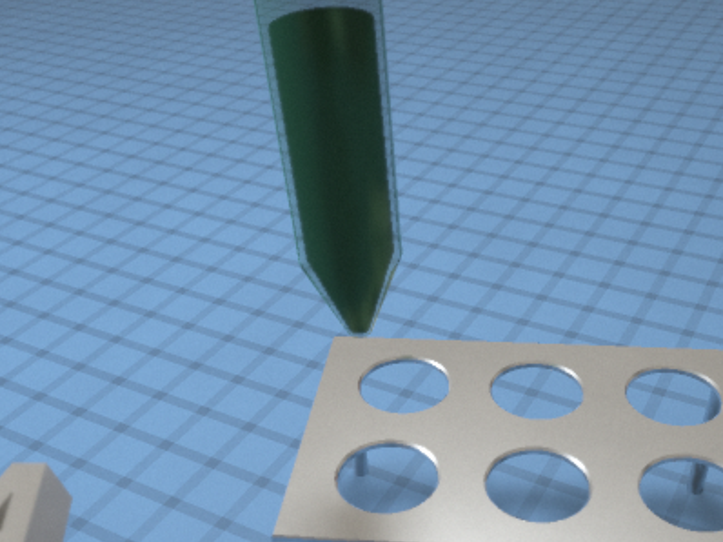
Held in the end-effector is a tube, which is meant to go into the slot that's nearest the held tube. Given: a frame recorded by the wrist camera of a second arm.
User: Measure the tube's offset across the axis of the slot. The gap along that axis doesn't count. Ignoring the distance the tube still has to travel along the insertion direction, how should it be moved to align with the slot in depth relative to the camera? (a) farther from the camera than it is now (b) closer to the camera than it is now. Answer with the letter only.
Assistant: b
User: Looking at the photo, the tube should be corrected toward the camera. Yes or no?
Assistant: Yes
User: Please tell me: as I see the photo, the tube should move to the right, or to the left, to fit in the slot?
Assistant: To the right
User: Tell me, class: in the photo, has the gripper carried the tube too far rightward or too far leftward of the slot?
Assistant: It has carried it too far leftward.
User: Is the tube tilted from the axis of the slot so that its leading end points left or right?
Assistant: right
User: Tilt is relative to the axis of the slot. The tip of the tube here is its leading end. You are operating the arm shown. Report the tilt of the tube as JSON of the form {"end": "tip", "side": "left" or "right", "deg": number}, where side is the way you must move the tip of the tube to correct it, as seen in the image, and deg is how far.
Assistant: {"end": "tip", "side": "left", "deg": 2}
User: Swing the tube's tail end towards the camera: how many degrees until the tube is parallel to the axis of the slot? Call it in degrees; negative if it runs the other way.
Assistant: -1
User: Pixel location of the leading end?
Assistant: (360,331)
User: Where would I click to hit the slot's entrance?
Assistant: (387,474)
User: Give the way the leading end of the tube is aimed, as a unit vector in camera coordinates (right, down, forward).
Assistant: [0.06, 0.74, 0.67]
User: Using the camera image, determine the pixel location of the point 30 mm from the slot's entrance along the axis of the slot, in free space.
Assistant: (380,375)
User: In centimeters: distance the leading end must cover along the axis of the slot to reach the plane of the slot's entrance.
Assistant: 3.97 cm
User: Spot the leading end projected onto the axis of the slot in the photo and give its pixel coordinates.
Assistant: (377,338)
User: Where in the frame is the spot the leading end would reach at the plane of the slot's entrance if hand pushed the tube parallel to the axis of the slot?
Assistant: (371,467)
